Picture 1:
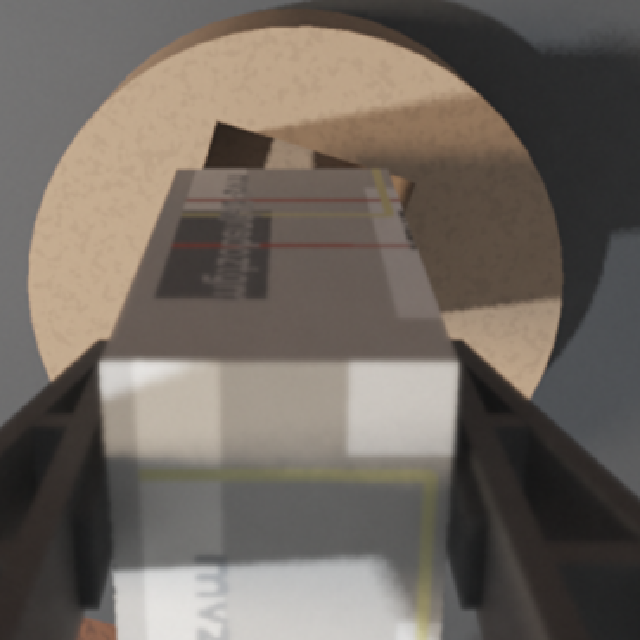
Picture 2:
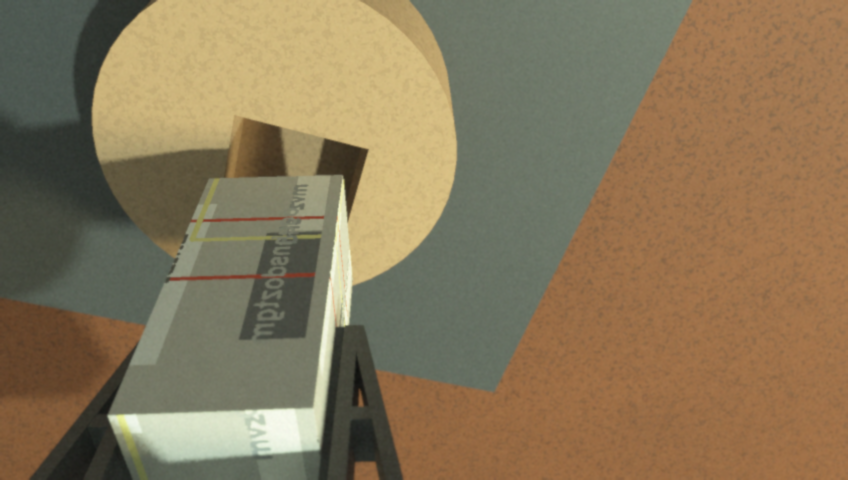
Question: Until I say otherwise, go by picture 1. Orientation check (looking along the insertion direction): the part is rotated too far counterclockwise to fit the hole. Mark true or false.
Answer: True
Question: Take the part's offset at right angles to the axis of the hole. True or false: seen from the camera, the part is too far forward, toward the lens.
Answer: True
